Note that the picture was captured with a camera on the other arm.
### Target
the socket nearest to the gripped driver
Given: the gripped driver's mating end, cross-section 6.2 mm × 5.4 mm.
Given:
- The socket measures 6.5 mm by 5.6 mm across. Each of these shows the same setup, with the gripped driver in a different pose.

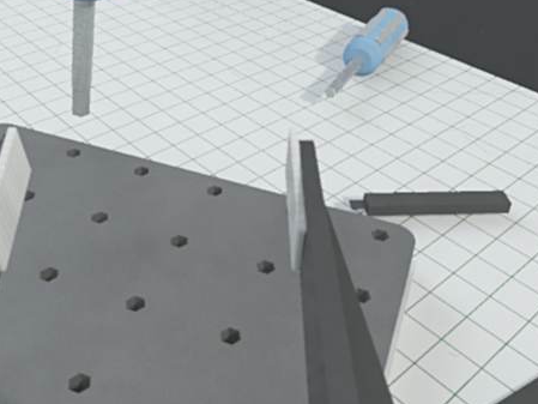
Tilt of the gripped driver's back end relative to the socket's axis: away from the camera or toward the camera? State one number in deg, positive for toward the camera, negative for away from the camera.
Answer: 5
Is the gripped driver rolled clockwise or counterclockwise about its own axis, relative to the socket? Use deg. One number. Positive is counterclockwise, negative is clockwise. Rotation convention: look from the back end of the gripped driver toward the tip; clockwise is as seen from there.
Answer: 7
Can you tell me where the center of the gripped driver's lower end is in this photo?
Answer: (80, 112)

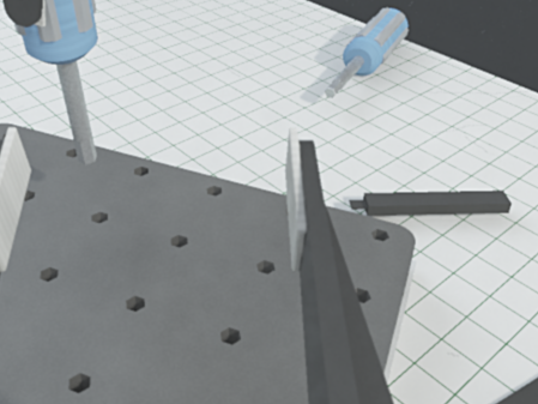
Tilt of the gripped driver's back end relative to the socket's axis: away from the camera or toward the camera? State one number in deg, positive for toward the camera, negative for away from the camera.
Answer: 6
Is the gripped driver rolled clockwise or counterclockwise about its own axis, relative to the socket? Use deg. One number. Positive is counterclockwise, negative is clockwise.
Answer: -13
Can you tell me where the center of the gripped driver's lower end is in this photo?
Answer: (87, 159)

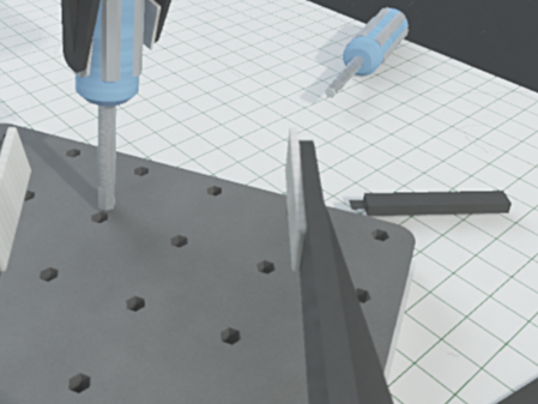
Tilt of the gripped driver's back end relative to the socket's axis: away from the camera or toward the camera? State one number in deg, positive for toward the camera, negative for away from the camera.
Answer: -7
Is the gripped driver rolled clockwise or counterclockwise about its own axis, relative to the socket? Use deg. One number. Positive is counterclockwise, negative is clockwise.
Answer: 0
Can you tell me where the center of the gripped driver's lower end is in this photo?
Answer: (106, 207)
